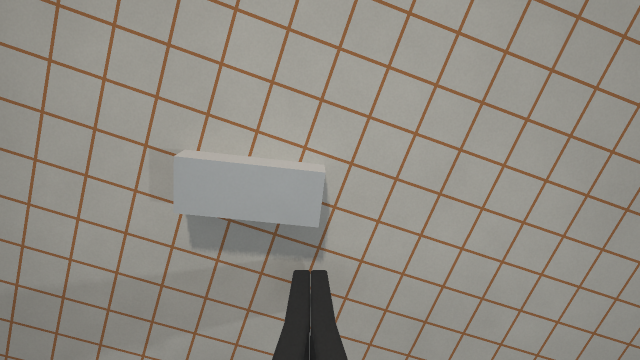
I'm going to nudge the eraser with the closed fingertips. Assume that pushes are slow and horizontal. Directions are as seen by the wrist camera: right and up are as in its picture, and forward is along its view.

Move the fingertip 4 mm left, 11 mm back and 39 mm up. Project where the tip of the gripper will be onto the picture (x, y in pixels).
(299, 197)

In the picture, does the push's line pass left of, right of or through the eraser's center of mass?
Right of it

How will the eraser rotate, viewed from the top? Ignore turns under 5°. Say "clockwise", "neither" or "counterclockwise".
counterclockwise

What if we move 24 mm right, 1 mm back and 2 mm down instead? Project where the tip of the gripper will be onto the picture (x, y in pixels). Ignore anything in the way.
(369, 298)
